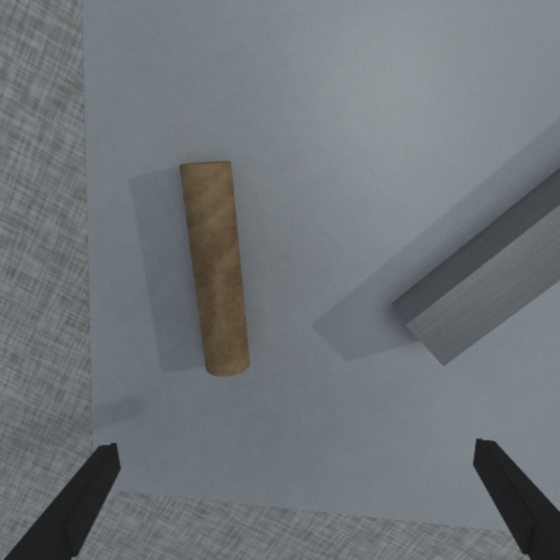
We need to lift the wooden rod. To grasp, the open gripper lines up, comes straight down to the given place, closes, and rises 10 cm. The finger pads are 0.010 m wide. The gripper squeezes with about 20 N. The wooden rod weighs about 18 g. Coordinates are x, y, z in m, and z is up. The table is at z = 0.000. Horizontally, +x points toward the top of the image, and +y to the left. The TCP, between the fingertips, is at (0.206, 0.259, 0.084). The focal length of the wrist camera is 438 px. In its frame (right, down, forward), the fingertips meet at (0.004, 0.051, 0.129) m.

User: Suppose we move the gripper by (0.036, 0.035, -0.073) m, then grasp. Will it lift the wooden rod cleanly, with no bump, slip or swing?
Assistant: Yes

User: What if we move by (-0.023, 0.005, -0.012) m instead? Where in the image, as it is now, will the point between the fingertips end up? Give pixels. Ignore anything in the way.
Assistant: (278, 485)
